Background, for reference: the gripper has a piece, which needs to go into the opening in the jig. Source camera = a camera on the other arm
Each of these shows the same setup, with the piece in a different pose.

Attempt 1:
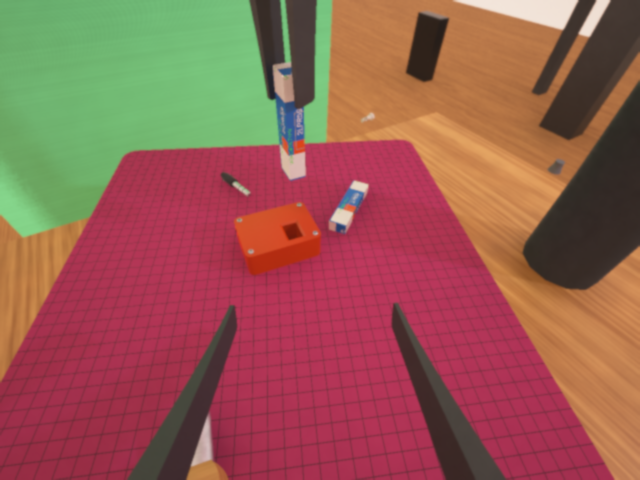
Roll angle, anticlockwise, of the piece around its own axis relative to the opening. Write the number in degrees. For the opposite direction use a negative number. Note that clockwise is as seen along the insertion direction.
2

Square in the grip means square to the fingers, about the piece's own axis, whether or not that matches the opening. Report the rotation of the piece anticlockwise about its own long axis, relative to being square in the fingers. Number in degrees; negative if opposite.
-27

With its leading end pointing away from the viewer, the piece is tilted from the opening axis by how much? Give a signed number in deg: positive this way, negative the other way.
1

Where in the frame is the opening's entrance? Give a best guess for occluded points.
[292, 229]

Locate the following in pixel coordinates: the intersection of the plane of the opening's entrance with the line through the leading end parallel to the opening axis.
[296, 230]

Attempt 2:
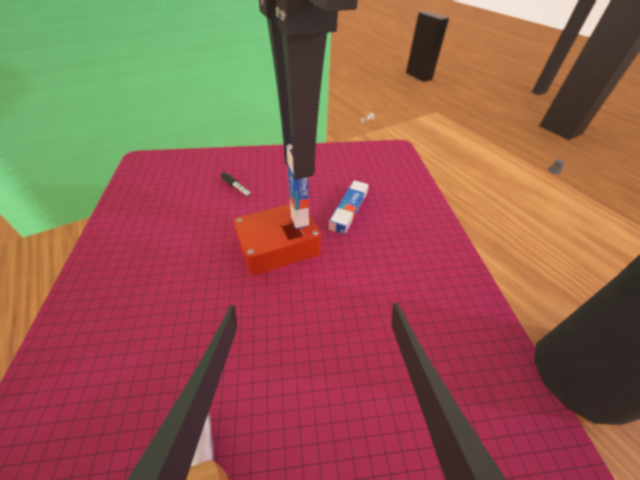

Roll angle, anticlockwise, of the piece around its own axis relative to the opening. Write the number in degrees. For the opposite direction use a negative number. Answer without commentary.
-5

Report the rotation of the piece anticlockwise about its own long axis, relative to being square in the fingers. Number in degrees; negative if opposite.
-5

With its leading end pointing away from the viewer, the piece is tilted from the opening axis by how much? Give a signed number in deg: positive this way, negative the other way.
-2

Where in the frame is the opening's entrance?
[292, 229]

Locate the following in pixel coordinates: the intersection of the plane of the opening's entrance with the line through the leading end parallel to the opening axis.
[299, 221]

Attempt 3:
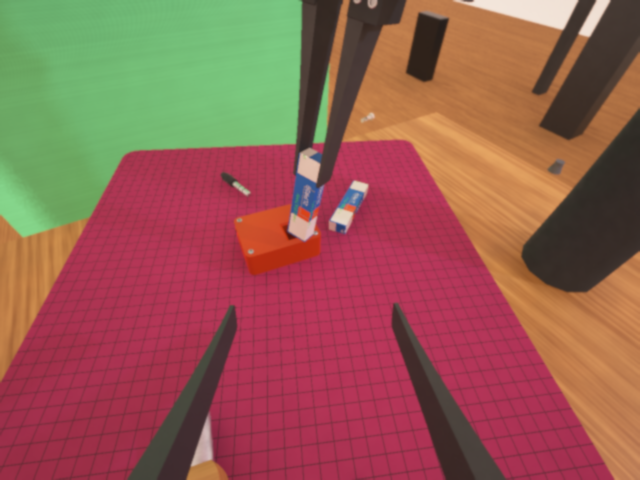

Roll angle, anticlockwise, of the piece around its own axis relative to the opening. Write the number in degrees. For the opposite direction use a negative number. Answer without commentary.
32

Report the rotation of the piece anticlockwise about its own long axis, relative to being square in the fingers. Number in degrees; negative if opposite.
0

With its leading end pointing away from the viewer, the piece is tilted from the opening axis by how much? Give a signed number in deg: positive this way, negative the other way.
-3

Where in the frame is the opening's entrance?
[292, 229]

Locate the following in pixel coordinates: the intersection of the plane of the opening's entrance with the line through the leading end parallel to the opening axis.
[300, 243]

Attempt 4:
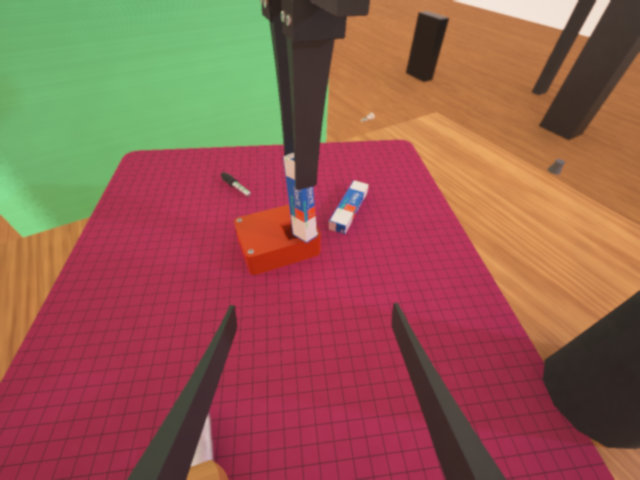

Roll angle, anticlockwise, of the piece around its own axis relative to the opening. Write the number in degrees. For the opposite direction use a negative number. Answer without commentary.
22

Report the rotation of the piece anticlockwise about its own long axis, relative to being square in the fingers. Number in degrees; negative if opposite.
22

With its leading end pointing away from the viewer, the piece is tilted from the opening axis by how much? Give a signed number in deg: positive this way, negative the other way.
-9

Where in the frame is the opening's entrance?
[292, 229]

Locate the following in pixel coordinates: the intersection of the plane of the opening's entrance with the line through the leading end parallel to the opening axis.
[304, 236]

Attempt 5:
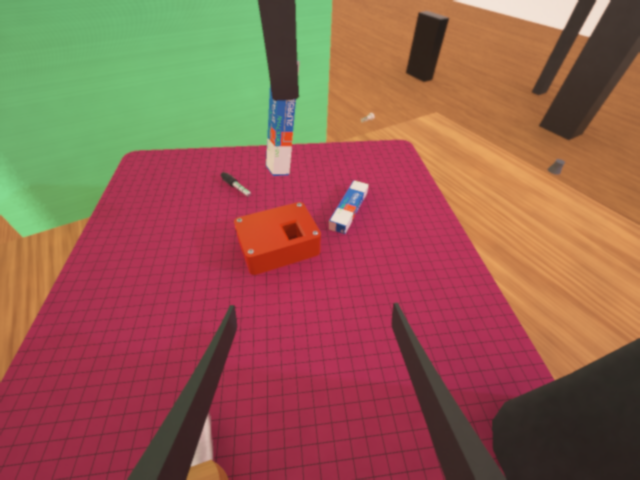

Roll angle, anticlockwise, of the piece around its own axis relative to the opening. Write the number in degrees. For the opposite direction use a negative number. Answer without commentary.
0

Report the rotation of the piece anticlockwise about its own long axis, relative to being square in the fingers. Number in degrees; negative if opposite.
15

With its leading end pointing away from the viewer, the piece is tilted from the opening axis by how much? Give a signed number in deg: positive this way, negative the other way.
-12

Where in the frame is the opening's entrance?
[292, 229]

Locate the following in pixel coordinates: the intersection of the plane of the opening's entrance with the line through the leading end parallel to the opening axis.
[282, 232]

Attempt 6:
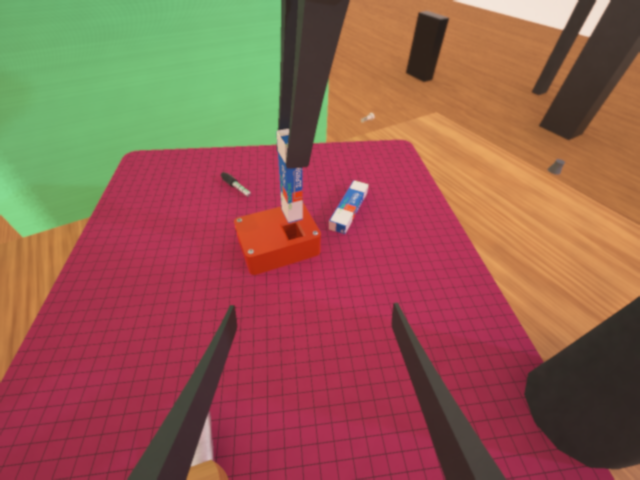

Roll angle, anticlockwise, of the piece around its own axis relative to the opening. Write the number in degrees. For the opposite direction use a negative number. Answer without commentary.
0

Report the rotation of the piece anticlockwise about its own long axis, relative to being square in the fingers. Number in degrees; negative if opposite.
0

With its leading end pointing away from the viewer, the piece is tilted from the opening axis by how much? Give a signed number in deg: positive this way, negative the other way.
1

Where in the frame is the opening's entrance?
[292, 229]

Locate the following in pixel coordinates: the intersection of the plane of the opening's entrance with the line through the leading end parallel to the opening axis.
[292, 232]

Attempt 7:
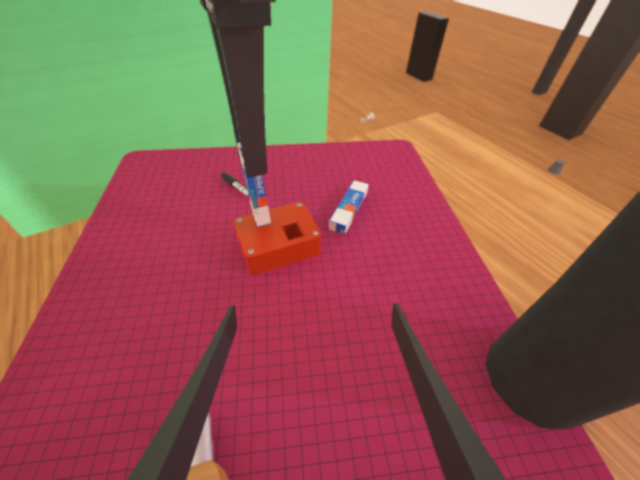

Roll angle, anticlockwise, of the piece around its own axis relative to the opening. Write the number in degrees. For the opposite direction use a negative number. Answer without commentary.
-2

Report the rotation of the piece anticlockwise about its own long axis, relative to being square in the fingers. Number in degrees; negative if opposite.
-2

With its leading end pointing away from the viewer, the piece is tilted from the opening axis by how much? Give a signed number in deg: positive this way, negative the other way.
-1

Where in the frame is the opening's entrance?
[292, 229]

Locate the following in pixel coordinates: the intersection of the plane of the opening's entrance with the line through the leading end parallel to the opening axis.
[262, 222]

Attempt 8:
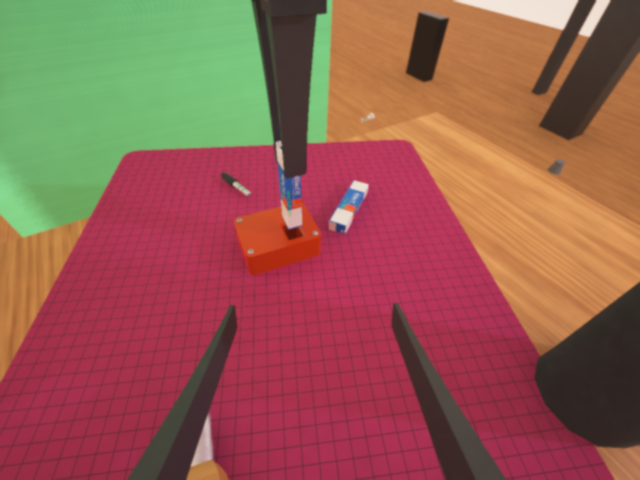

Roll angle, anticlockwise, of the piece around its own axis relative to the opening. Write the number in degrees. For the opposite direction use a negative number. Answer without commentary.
0

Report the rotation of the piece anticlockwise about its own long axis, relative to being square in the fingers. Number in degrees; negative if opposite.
0

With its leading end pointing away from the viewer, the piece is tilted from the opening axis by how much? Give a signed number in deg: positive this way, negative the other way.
0

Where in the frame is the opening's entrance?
[292, 229]

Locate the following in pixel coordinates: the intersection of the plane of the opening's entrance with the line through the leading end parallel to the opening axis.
[292, 229]
